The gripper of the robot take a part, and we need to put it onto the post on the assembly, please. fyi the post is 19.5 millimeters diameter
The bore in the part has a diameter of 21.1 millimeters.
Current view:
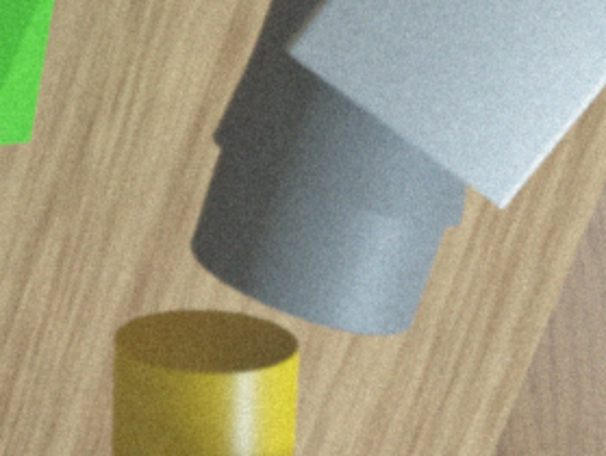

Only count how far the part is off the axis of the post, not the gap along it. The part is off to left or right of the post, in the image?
Right

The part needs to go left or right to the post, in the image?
Left

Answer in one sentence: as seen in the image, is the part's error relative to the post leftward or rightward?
Its error is rightward.

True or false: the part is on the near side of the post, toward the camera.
True

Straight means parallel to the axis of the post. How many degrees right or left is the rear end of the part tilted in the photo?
16° right.

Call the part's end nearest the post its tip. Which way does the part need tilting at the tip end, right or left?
Right

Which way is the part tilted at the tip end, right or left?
Left
